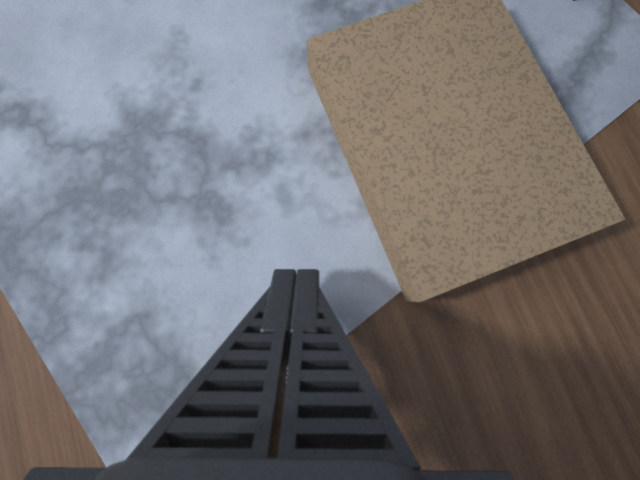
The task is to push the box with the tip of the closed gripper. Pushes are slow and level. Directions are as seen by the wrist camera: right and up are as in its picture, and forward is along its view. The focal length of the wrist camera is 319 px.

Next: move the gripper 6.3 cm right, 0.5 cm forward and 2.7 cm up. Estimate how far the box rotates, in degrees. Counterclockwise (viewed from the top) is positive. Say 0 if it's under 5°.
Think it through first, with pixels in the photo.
The push goes from [297, 284] to [440, 221].
In the photo, it goes mostly right.
The center of mass is at [448, 136]. Projected to the push's height, it's at [453, 129].
The push's line passes below the center of mass.
Pushing right, below the center of mass, turns it counterclockwise.
Answer: 17
